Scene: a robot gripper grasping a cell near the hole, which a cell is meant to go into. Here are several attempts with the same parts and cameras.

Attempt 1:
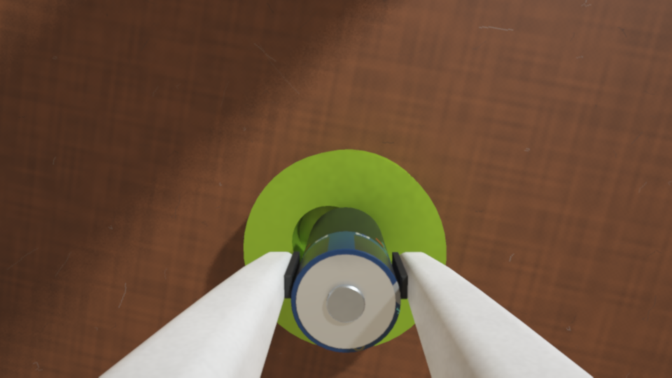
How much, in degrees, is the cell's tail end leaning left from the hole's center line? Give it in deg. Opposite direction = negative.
-4.2

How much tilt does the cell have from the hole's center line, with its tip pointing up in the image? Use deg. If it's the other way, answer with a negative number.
2.2

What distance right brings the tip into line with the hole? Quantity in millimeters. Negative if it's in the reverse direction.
-6

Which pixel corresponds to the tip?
(345, 243)

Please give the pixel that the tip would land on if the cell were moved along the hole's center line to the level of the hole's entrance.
(346, 241)

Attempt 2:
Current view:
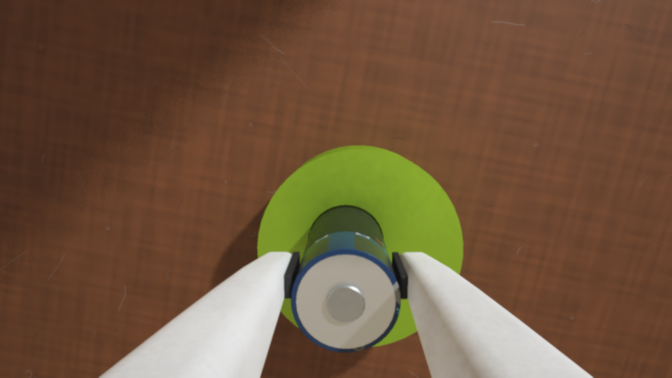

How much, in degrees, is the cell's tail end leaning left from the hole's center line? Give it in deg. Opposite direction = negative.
0.0

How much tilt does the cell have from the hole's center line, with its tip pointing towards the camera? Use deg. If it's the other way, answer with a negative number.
0.0

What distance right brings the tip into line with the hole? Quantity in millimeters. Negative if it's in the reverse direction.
0

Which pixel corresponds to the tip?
(345, 243)

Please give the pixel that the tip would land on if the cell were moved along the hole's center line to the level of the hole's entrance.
(345, 242)

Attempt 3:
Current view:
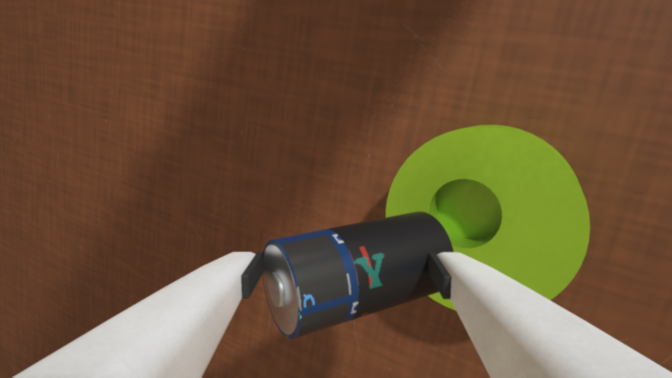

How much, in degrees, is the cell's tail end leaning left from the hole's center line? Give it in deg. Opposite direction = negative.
34.1

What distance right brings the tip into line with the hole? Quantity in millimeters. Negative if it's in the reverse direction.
6

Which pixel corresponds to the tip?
(425, 251)

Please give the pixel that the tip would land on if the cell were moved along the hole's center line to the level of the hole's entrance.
(447, 225)
